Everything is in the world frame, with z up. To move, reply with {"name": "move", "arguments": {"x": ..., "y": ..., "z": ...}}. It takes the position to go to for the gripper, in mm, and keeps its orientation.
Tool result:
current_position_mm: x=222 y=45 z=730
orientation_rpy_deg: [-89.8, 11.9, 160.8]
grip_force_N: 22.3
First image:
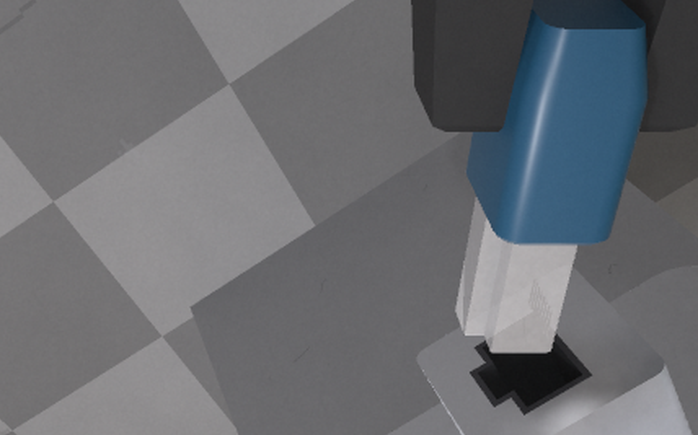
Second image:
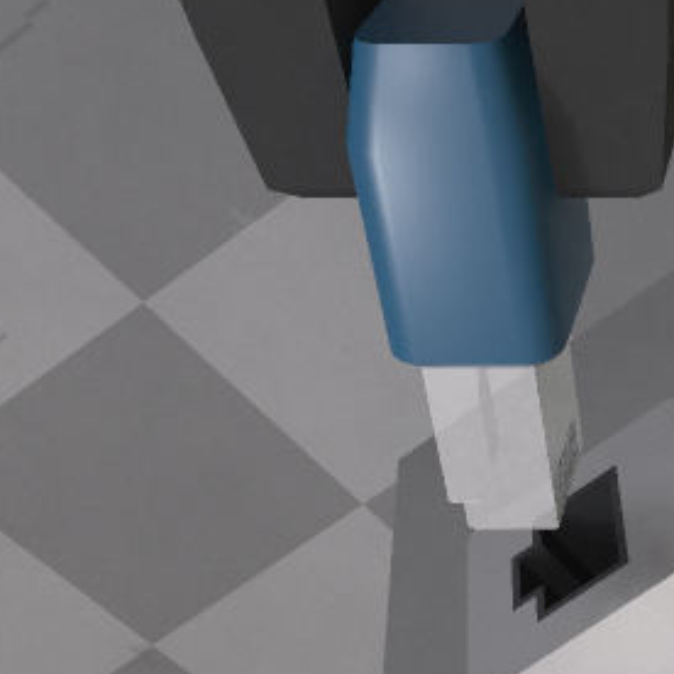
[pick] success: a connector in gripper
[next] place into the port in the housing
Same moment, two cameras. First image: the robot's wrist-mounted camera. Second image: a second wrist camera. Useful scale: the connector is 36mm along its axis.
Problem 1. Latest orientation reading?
[-89.8, 11.9, 160.8]
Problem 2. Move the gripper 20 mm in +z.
{"name": "move", "arguments": {"x": 222, "y": 45, "z": 750}}
